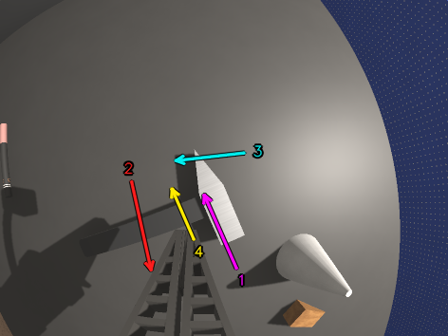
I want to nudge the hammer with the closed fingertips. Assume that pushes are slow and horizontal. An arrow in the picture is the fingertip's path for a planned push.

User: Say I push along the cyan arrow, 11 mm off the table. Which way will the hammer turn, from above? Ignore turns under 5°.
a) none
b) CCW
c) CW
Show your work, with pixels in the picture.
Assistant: The push goes from (244, 152) to (176, 160).
In the picture, it goes mostly left.
The center of mass is at (208, 206).
The push's line passes above the center of mass.
Pushing left, above the center of mass, turns it counterclockwise.
Answer: b
